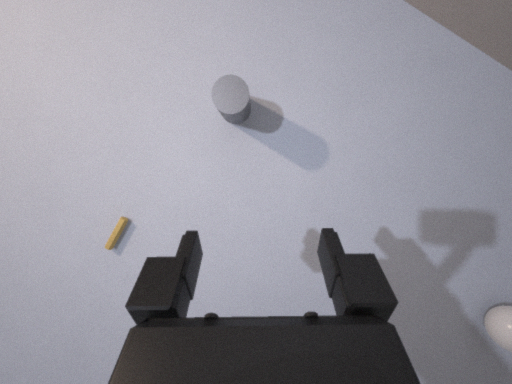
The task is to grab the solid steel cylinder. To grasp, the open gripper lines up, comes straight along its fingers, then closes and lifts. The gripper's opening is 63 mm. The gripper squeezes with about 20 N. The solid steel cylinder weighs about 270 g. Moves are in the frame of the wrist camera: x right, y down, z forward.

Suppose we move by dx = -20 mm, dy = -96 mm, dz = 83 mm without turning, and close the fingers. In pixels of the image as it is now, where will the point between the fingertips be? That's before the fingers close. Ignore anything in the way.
(235, 112)

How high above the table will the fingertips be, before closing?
31 mm

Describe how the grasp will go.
It's held firmly, and lifts cleanly.
